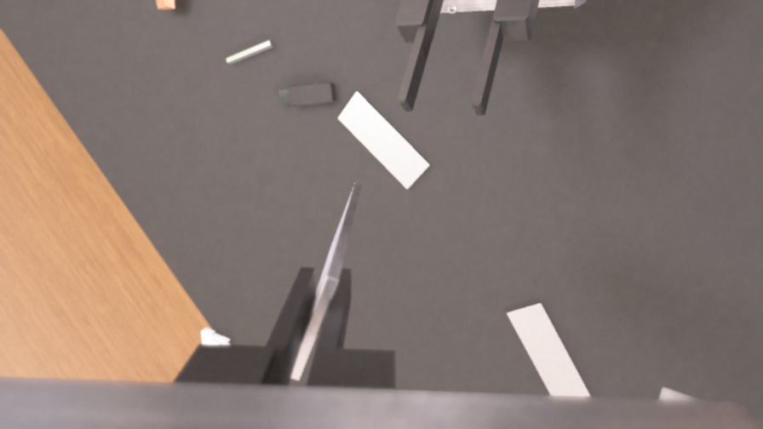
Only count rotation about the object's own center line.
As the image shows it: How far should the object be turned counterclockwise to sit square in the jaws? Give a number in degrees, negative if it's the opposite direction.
20
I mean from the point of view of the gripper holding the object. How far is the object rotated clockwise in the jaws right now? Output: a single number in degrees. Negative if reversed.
20
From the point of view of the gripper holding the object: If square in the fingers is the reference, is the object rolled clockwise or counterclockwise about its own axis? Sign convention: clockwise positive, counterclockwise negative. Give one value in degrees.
20
